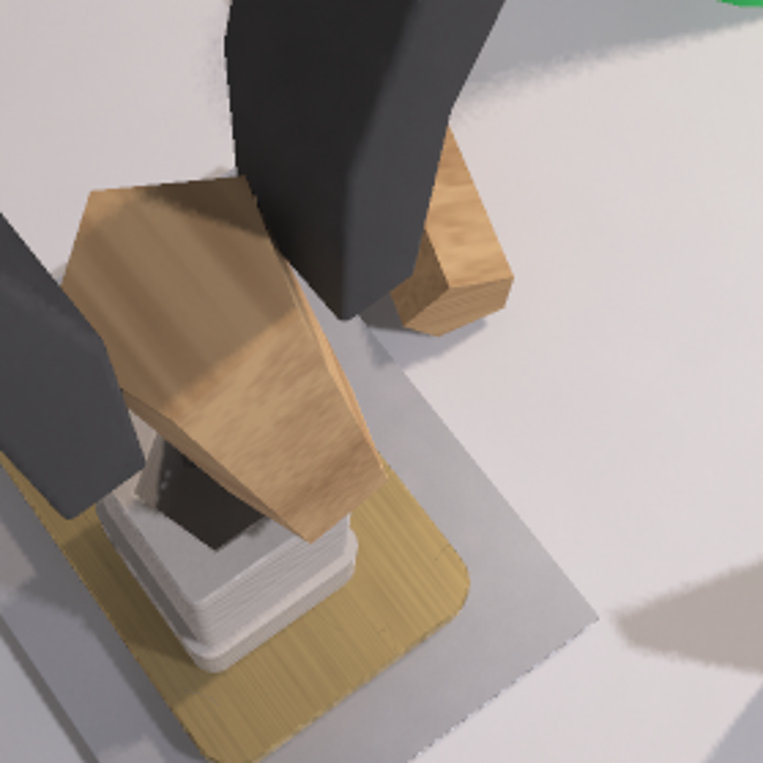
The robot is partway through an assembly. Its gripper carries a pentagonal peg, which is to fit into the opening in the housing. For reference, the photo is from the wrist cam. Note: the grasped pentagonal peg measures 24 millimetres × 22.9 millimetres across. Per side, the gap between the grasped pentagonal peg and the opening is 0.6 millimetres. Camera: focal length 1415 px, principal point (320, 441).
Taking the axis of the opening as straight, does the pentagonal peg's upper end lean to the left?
Yes
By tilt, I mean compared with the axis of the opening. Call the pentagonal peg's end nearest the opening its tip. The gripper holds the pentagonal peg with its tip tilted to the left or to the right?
The tip is tilted to the right.
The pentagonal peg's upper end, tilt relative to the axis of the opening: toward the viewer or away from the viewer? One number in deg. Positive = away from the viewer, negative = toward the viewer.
-6
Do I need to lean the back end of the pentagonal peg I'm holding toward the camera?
No.
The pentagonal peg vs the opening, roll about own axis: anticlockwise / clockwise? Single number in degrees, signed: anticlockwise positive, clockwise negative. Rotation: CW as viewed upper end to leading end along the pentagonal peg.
2
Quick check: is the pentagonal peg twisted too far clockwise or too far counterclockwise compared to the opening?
counterclockwise
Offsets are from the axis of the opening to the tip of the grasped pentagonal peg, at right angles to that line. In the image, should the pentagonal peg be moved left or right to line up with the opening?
Left
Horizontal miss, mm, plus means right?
14.0 mm
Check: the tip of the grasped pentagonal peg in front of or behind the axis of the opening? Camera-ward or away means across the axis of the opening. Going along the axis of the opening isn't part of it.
In front
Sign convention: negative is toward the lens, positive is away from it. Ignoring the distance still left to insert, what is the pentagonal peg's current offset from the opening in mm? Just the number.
-3.5
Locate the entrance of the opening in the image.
(216, 466)
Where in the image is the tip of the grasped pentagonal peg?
(307, 460)
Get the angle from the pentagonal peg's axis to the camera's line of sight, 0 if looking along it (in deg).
14
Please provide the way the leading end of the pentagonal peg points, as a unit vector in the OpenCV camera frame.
[0.14, 0.20, 0.97]
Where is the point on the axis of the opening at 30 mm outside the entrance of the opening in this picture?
(204, 399)
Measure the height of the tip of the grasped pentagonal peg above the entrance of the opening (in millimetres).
10.0
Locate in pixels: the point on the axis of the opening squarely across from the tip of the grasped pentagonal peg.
(212, 446)
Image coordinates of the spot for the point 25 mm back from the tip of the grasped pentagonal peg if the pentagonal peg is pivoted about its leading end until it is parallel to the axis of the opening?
(308, 402)
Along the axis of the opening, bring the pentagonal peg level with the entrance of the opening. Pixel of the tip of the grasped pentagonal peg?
(306, 480)
